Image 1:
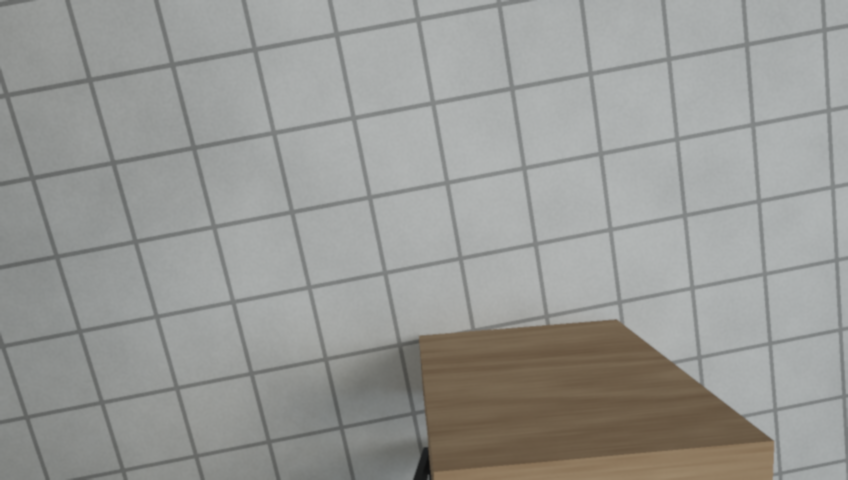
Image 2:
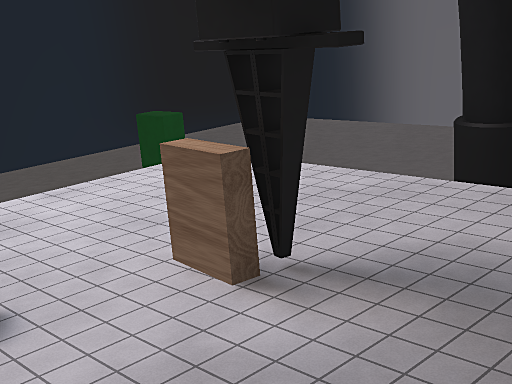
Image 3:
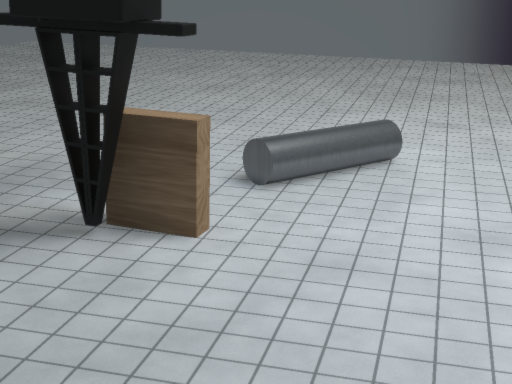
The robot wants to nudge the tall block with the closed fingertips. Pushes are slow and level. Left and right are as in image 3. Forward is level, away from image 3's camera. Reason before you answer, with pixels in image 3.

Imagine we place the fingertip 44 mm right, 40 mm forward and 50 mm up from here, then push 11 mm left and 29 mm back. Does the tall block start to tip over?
Center of mass: [157, 171]
Path: [175, 128] to [151, 137]
The push is 55 mm up, and the edge of the base is 9 mm past the center of mass.
Tipping takes table friction over about 0.2, and most tables have more.
Answer: Yes
